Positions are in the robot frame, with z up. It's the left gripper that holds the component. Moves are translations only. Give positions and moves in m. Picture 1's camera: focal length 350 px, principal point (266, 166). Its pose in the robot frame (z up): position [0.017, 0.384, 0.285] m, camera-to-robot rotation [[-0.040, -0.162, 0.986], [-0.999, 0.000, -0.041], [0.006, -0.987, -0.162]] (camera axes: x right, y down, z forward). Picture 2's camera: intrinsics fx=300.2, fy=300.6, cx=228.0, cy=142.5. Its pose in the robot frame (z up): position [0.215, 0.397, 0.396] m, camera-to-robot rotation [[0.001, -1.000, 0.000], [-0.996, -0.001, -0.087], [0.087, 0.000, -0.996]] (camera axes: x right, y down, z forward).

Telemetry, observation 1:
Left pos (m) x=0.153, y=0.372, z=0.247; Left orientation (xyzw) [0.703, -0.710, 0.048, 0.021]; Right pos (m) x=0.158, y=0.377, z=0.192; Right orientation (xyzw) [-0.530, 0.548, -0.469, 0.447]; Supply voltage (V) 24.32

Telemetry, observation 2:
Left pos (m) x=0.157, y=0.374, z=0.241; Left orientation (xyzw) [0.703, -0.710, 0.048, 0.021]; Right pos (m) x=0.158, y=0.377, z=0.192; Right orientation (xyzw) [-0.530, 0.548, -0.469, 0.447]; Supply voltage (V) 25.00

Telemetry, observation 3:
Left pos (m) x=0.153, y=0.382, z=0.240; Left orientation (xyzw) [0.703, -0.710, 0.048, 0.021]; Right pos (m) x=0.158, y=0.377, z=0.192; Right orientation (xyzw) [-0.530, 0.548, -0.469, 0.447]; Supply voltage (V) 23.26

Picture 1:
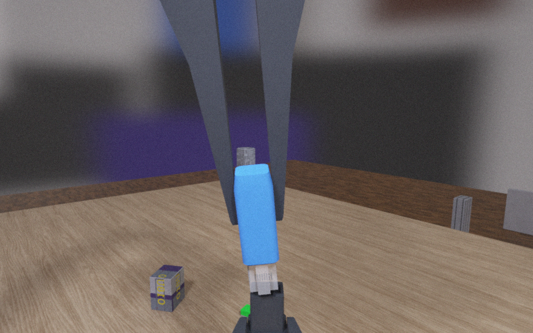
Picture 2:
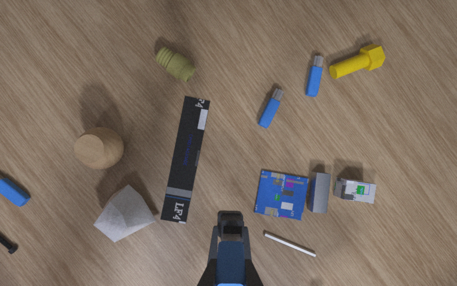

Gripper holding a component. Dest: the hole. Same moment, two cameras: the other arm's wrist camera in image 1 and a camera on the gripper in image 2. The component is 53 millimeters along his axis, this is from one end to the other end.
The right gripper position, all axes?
x=0.158, y=0.377, z=0.192
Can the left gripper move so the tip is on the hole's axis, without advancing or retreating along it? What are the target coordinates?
x=0.157, y=0.381, z=0.240
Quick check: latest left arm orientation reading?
[0.703, -0.710, 0.048, 0.021]
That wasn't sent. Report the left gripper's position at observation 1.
x=0.153, y=0.372, z=0.247
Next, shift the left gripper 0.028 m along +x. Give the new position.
x=0.181, y=0.382, z=0.240
